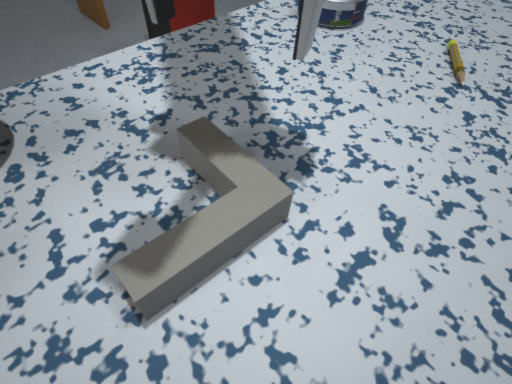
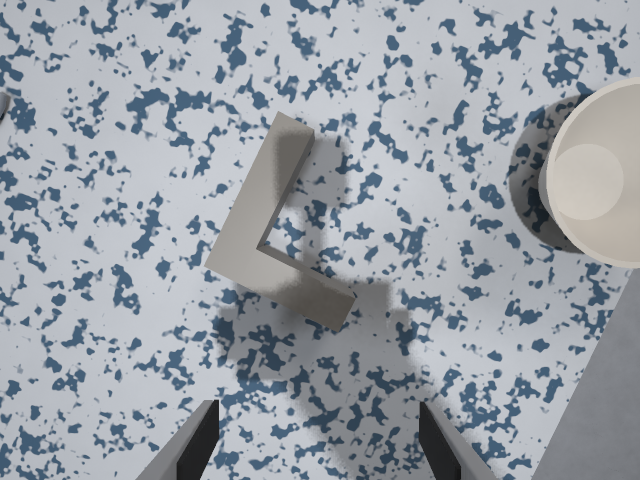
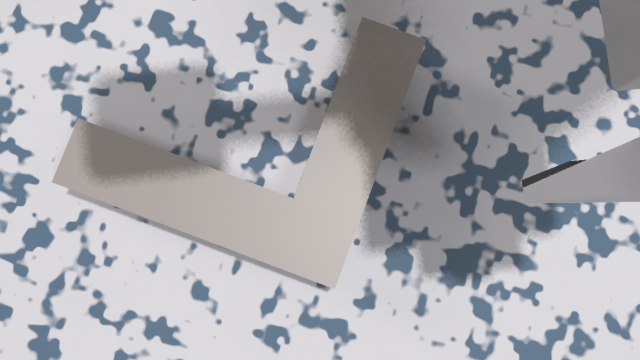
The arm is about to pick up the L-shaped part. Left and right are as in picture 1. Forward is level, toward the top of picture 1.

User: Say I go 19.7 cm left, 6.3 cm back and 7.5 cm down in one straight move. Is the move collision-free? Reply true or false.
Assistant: false
